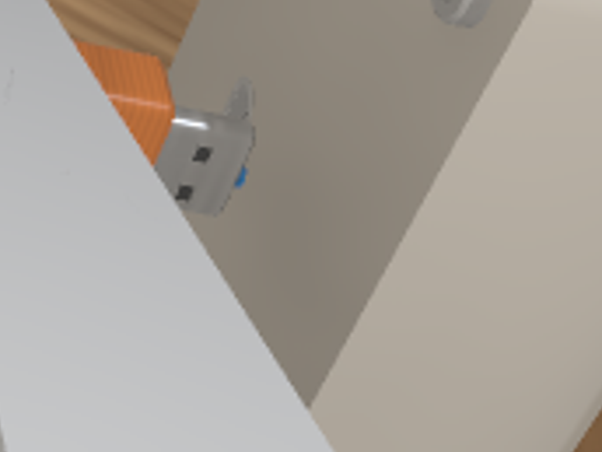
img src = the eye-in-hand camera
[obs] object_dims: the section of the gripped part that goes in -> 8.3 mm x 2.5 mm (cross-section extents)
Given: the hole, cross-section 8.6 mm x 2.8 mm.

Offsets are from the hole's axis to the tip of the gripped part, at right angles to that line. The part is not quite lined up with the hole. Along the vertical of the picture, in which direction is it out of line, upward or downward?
Downward
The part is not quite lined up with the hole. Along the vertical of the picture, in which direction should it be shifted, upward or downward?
Upward
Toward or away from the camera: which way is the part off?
Toward the camera
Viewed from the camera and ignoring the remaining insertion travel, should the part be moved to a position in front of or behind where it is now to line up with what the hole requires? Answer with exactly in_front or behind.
behind
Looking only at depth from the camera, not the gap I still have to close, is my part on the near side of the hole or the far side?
It's on the near side.
